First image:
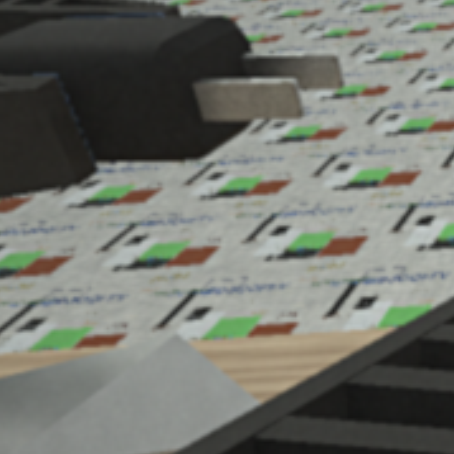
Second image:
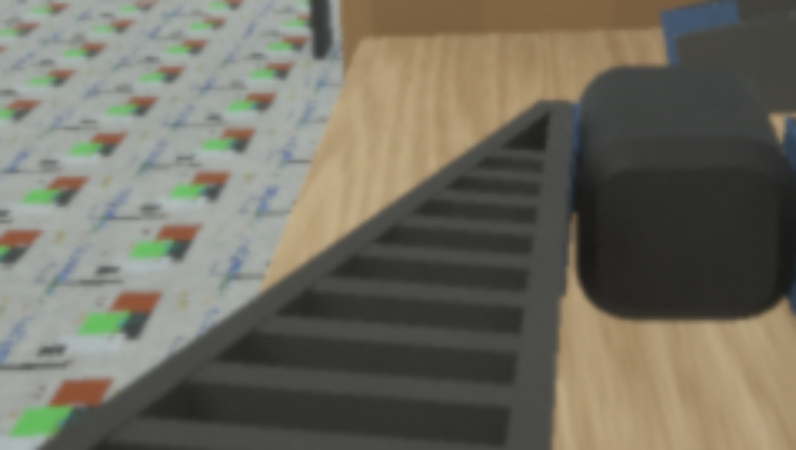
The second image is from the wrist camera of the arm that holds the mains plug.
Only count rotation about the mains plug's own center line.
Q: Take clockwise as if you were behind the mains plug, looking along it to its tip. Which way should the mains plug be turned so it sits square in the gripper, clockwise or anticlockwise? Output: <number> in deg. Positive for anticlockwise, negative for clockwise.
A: -5.0
